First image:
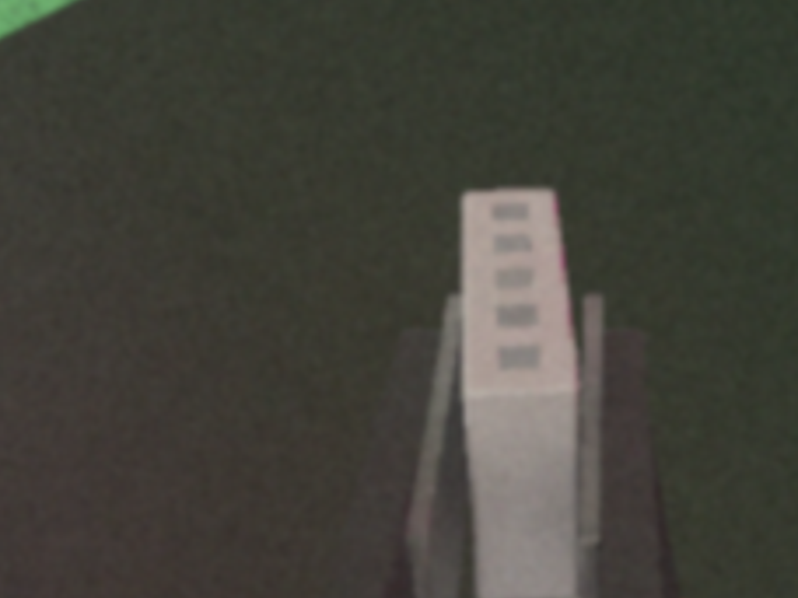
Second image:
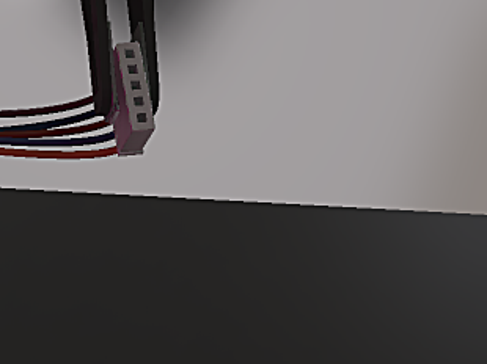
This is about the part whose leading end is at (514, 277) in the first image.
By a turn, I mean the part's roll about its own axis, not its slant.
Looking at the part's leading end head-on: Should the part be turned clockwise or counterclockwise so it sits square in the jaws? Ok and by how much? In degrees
clockwise, 5°
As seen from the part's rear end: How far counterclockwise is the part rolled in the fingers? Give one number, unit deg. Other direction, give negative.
-5
